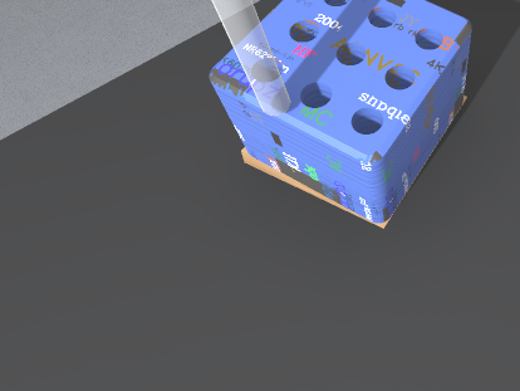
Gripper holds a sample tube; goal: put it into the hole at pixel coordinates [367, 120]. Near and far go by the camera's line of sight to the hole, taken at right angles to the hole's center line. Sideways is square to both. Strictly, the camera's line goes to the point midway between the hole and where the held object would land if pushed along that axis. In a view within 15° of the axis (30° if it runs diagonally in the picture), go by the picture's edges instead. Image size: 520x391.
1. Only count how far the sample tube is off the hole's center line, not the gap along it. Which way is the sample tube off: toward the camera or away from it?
Away from the camera, 13 mm.
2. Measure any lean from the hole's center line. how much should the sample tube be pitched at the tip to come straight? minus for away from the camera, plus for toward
-5°
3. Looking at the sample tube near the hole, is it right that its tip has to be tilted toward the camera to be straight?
No
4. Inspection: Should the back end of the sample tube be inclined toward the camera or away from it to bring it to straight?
The back end should be inclined 5° toward the camera.
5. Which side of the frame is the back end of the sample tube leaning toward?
Left
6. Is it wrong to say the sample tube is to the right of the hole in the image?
Yes
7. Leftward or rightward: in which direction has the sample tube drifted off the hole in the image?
Leftward
